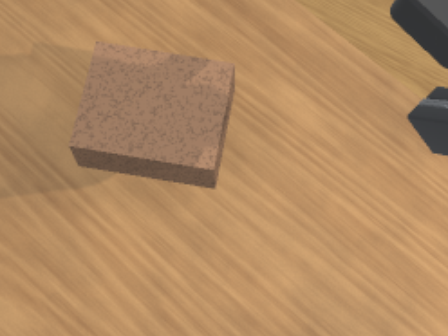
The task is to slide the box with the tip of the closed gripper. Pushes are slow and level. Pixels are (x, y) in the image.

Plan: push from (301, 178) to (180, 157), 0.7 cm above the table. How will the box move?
It slides, and turns clockwise by about 25° (seen from above).
